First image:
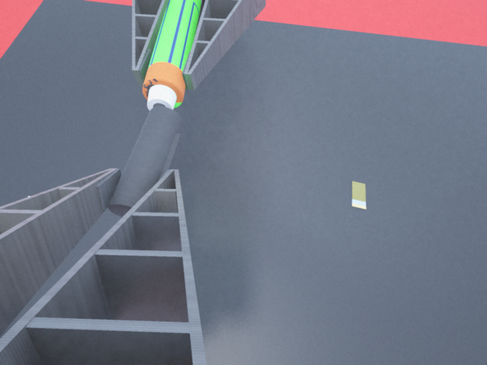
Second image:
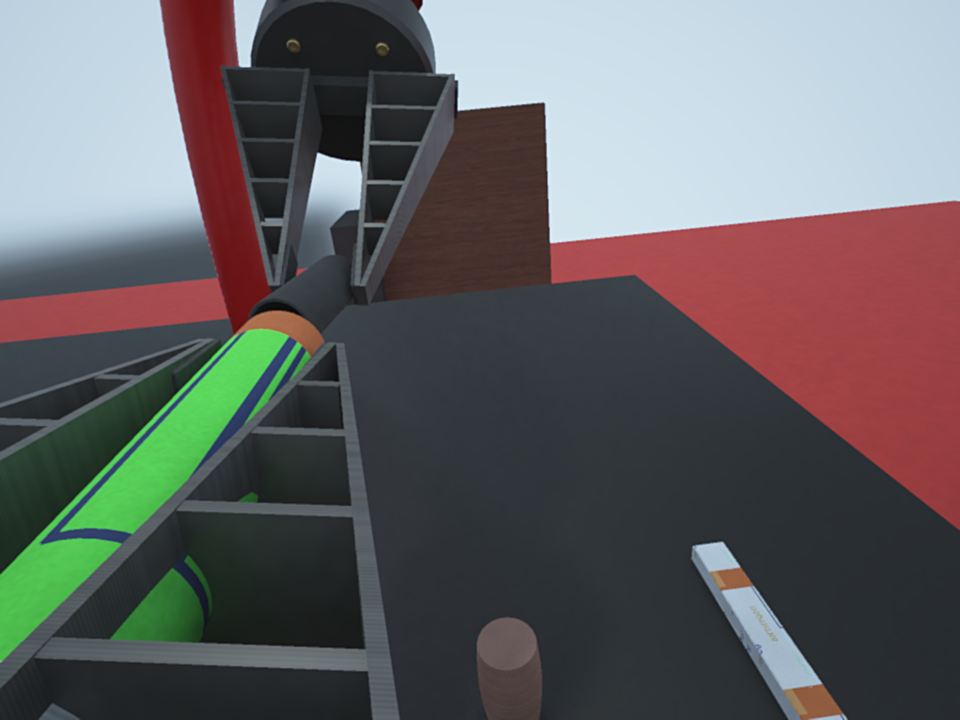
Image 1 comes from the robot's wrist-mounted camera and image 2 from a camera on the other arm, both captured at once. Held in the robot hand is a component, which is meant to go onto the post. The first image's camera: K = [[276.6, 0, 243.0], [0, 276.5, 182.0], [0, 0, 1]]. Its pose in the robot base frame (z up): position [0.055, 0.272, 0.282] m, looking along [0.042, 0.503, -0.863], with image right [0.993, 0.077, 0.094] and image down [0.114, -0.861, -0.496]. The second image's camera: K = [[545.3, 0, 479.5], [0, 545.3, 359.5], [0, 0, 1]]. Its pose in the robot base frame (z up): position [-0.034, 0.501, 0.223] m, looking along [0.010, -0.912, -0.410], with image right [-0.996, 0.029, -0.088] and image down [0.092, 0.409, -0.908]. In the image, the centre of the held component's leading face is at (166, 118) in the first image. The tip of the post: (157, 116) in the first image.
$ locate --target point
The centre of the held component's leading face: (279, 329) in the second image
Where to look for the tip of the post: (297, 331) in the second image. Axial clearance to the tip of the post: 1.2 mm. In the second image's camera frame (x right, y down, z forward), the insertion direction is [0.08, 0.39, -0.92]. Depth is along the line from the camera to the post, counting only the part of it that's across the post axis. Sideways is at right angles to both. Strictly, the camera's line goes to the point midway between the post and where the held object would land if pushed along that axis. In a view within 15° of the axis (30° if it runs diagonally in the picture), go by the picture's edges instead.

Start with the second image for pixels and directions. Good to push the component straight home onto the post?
Not yet. Tilt the component's rear end 7 deg left, pivoting on its leading end. Move the component 4.8 mm right. Then slide it straight on.
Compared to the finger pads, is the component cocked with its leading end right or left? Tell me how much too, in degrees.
left, 7 deg
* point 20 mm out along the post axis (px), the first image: (150, 149)
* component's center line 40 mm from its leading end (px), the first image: (139, 188)
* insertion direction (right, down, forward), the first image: [0.03, -0.87, 0.49]
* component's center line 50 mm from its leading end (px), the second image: (335, 280)
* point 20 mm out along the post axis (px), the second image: (312, 308)
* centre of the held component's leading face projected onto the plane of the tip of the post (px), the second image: (278, 330)
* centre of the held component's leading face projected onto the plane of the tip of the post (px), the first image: (167, 116)
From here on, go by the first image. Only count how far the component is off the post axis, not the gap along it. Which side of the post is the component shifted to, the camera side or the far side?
The camera side, 2.0 mm.
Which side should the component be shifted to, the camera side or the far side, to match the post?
The far side, 2.0 mm.
